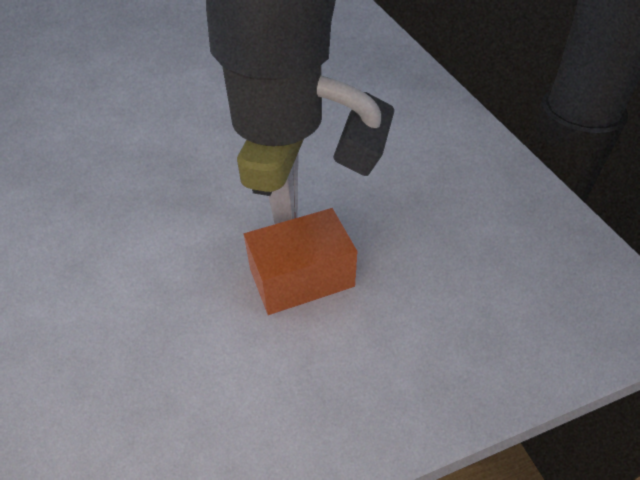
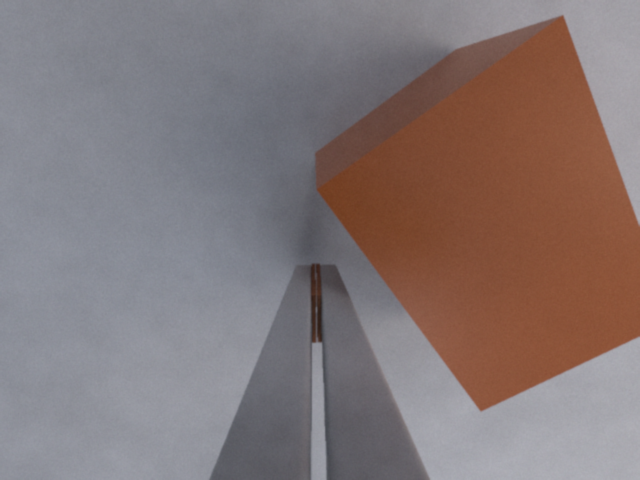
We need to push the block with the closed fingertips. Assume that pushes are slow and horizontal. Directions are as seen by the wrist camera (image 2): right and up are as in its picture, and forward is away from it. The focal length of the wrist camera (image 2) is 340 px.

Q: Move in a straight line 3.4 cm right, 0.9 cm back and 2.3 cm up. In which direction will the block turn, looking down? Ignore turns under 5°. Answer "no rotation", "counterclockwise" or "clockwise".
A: clockwise

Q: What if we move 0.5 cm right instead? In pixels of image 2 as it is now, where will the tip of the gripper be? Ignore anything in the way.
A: (329, 285)

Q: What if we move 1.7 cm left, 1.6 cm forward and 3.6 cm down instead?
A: (273, 372)

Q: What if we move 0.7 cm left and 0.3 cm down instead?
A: (296, 294)
